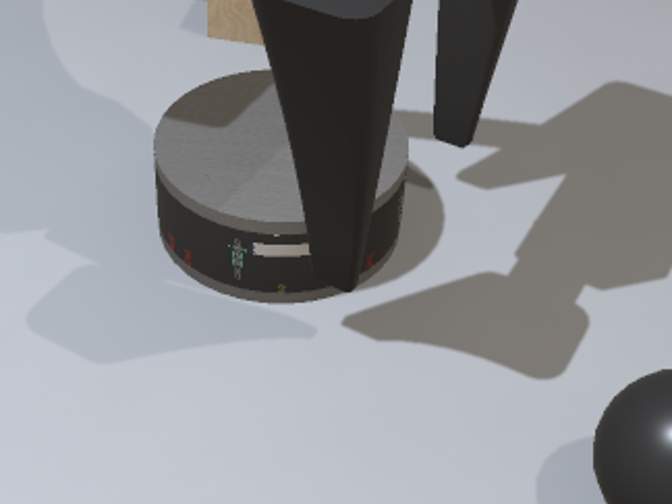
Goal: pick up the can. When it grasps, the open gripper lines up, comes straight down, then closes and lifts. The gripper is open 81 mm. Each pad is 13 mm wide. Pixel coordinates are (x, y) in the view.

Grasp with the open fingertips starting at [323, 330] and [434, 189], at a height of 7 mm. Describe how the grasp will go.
It slips out as the fingers close.
